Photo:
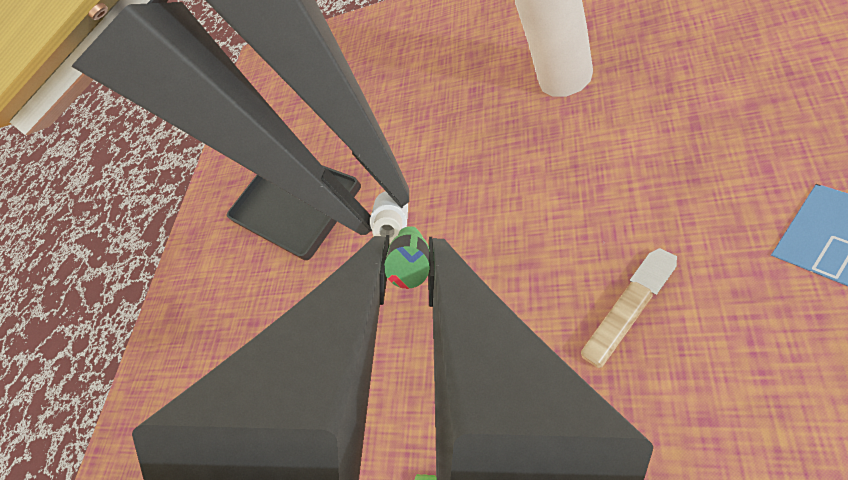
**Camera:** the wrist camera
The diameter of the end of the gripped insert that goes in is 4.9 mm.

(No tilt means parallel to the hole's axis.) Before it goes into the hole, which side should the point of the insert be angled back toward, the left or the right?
It should be angled back toward the left.
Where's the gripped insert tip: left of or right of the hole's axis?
Right
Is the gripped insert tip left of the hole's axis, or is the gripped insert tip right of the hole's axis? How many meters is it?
0.0081 m right
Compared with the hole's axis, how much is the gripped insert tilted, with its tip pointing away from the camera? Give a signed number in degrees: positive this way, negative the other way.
6.4
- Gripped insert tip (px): (411, 233)
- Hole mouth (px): (386, 231)
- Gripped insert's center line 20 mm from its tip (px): (408, 252)
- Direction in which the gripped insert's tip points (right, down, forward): [0.02, -0.30, 0.96]
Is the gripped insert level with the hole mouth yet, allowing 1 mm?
Yes
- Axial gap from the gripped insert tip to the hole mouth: 0.0010 m
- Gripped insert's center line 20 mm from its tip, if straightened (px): (410, 260)
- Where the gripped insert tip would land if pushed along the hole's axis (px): (411, 232)
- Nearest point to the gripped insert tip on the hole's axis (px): (386, 232)
